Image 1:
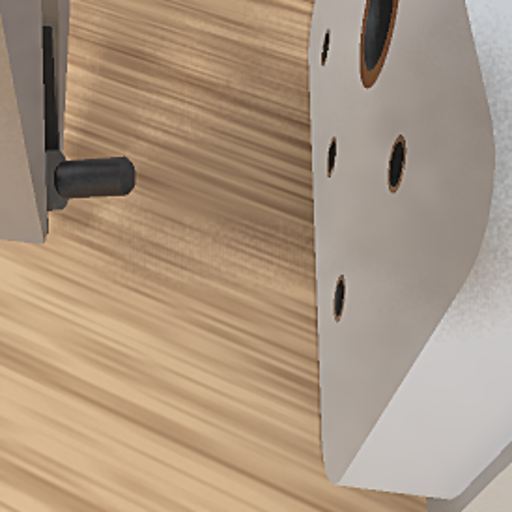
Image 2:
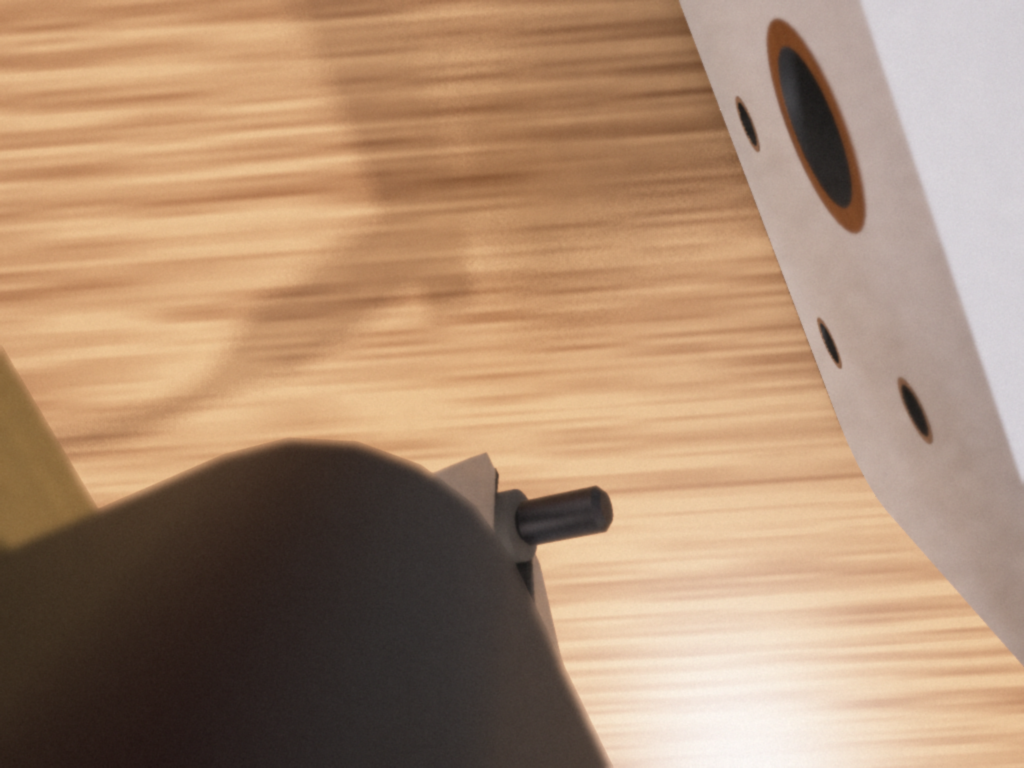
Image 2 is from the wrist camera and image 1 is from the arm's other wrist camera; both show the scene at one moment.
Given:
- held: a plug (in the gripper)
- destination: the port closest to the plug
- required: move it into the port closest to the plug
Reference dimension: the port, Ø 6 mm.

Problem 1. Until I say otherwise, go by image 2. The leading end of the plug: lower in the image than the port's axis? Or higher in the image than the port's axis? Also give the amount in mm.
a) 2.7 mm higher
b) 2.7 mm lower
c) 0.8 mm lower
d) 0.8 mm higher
a
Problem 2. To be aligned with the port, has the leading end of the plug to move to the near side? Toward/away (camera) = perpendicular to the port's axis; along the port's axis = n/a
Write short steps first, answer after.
Image 2: tip at (606, 507), port at (915, 410)
Image 1: tip at (131, 175), port at (396, 164)
Let g be the gap along the axis, d the offset away from image 2's camera, and s the offset downward in image 2
s ≈ -2.7 mm
In image 2 it looks 34.9 mm out along the axis: 0.98 g + 0.21 d = 34.9
In image 1 it looks 5.1 mm across the axis (down is positive): 0.93 d + 0.38 s = 5.1
Solving: g = 34.2 mm, d = 6.6 mm
Final answer: Yes
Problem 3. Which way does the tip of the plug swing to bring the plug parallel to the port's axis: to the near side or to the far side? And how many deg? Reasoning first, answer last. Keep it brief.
If it were straight, the plug would be seen about 95° from end-on
It's seen about 110° from end-on
Its tail end leans 110 - 95 = 15° to the far side, so its tip points to the near side
Final answer: Far side, 15°
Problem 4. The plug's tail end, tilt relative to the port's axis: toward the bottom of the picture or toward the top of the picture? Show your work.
Tip at (606, 507)
10 mm back along its center line: (529, 523)
If it were straight, that would be at (527, 539)
The difference has a component of 15.1 px toward the top of the picture
At about 8.55 px/mm, that's 15.1 / 8.55 = 1.8 mm
Its tail end leans asin(1.8 / 10) = 10° that way, so its tip points toward the bottom of the picture
Final answer: Up
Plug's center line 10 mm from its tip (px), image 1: (65, 179)
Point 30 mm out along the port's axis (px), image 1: (165, 142)
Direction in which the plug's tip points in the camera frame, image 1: [0.93, -0.03, -0.36]
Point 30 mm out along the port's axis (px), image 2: (647, 517)
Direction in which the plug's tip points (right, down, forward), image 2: [0.89, -0.23, -0.39]
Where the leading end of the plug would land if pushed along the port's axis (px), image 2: (891, 392)
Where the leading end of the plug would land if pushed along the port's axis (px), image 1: (381, 200)
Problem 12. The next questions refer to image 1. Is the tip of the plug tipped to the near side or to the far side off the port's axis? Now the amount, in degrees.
Near side, 15°
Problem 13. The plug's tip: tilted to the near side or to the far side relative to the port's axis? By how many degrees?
Near side, 15°
